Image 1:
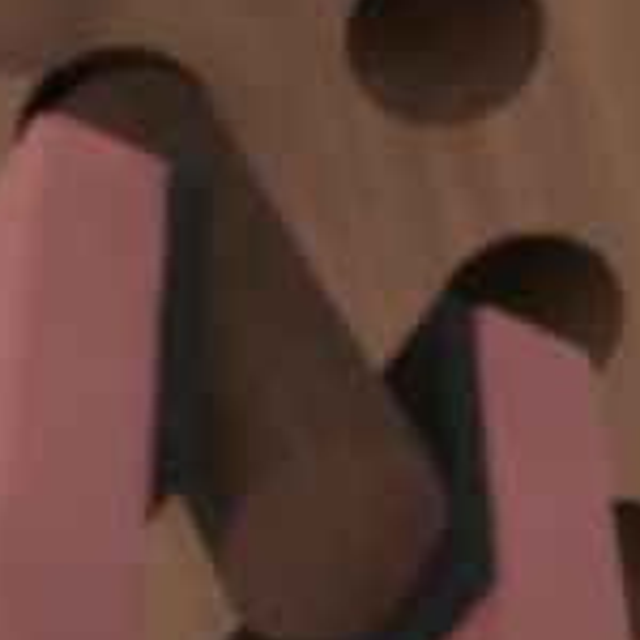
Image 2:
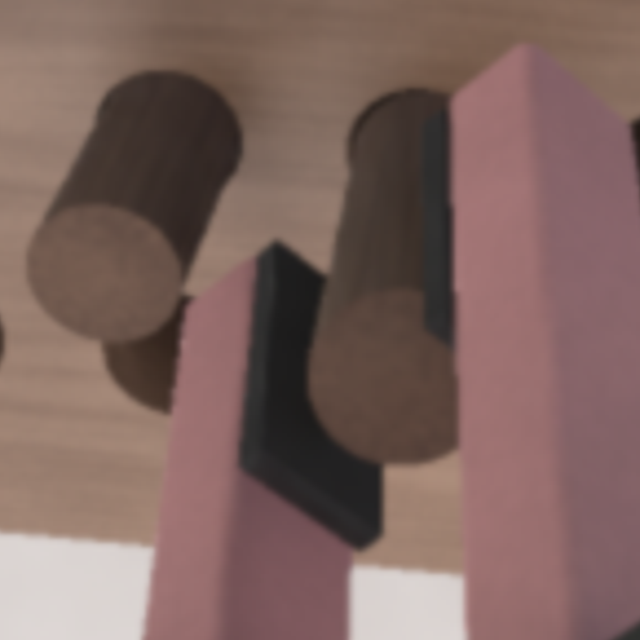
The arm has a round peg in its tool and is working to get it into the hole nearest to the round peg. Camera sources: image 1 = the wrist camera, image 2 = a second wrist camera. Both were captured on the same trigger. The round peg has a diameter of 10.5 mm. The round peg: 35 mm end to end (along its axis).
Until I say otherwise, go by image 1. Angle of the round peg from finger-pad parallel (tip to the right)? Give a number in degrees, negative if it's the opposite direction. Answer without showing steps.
-11.4
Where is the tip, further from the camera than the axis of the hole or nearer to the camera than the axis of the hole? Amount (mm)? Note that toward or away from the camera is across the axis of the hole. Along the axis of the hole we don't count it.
Further, 0.3 mm
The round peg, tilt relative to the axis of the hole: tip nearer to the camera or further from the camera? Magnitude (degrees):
Nearer, 2.4 degrees
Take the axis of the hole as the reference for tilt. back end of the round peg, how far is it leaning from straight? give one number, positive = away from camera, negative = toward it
+2.4°
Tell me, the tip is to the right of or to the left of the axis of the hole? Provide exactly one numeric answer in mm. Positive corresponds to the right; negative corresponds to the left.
0.6
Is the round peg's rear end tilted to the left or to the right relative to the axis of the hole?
Right
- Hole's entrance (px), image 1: [118, 138]
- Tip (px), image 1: [130, 153]
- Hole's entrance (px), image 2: [421, 157]
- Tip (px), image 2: [425, 160]
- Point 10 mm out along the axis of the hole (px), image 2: [402, 232]
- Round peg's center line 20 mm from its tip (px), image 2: [413, 270]
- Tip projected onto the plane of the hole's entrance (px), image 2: [428, 151]
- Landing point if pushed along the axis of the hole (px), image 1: [129, 143]
